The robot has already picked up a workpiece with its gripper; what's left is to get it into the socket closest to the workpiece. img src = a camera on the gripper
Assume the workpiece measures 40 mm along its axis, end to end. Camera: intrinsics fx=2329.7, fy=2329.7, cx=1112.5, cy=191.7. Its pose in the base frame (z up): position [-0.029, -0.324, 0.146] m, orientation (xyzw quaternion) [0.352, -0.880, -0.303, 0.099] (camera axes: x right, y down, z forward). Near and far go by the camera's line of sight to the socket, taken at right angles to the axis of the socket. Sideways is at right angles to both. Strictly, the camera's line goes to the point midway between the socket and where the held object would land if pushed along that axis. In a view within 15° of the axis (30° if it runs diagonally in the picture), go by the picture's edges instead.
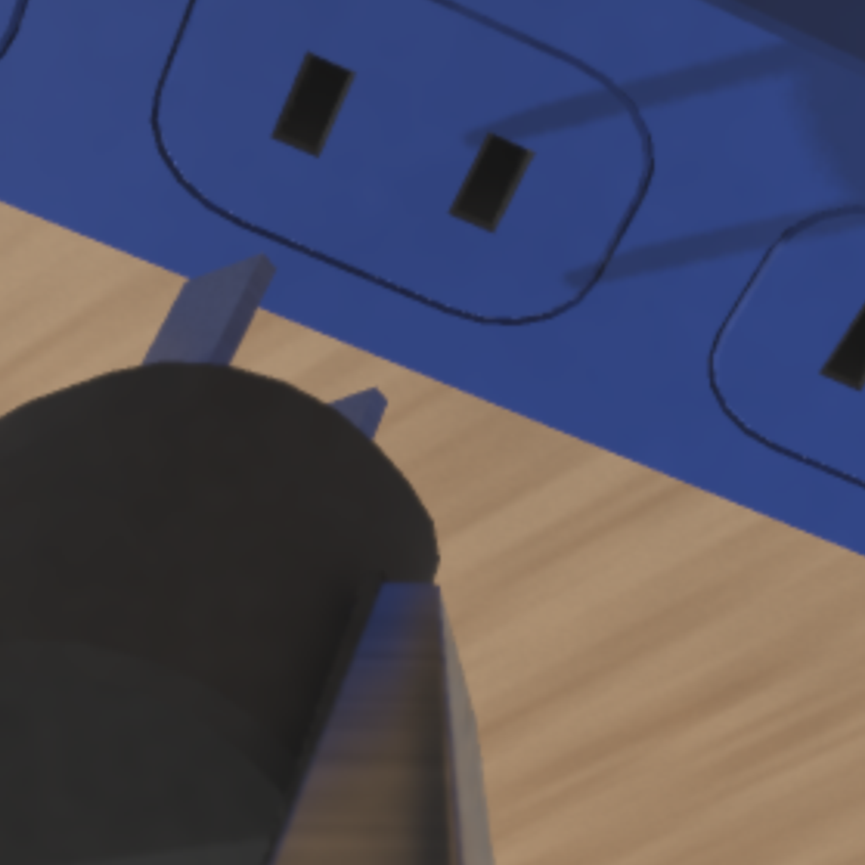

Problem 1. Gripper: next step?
Roll the workpiece 37 deg counterclockwise, as seen from its back end. Move the workpiece 1.1 mm right and 11.8 mm closer to the camera. Then push it straight in.
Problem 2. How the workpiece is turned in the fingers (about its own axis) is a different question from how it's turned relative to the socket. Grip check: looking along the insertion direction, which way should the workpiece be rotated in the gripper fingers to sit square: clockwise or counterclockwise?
Clockwise
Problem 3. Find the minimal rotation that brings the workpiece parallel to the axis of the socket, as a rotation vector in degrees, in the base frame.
[0, 1, 0]
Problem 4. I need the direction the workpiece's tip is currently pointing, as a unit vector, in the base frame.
[0.01, 0.01, -1.00]
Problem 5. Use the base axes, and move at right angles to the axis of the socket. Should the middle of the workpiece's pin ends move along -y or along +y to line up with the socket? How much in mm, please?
11.7 mm -y
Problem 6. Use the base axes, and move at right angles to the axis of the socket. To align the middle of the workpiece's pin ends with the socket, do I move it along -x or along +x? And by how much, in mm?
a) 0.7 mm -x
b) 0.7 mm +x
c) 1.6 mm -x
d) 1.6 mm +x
d
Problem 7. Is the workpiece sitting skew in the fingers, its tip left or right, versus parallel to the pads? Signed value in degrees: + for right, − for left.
0
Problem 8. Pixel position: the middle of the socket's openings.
(403, 144)
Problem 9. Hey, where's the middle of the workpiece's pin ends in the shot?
(290, 339)
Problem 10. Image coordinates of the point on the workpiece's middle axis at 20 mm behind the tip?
(189, 556)
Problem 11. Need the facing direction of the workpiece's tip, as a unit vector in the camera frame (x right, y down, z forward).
[0.03, -0.61, 0.79]
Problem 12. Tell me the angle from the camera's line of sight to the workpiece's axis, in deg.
45
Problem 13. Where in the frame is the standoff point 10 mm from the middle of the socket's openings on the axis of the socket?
(359, 235)
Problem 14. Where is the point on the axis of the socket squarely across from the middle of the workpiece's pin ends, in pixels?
(363, 228)
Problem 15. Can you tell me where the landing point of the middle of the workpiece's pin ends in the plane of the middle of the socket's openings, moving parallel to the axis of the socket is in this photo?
(332, 253)
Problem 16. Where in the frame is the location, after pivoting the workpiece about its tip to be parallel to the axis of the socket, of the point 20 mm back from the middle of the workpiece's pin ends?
(184, 554)
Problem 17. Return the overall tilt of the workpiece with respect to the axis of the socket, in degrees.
1
